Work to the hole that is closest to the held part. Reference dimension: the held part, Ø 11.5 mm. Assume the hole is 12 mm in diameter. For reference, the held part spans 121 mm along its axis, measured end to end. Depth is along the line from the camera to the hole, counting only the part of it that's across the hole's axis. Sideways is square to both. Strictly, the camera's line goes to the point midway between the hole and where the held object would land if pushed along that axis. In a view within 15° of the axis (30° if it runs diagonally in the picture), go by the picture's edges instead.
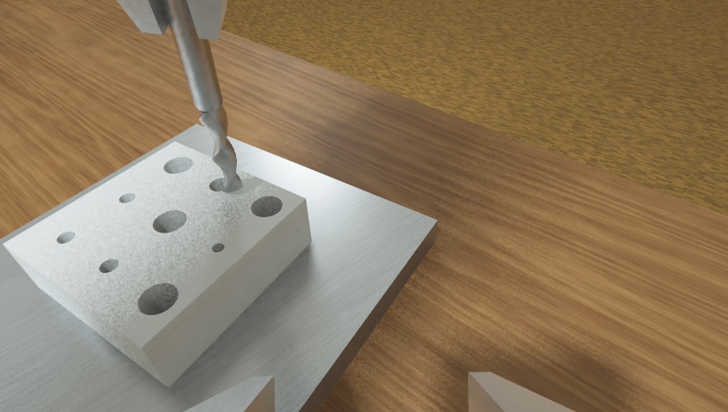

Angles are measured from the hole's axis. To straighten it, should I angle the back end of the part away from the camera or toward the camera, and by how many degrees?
Away from the camera, 19 degrees
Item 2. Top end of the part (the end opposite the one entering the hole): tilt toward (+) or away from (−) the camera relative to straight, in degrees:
19°
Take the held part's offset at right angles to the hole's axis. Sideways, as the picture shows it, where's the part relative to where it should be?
Too far right
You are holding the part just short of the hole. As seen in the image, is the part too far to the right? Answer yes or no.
Yes
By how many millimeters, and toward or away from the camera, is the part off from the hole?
10.4 mm toward the camera.
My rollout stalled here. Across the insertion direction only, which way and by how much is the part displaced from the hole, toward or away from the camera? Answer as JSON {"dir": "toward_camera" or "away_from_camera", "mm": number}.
{"dir": "toward_camera", "mm": 10.4}
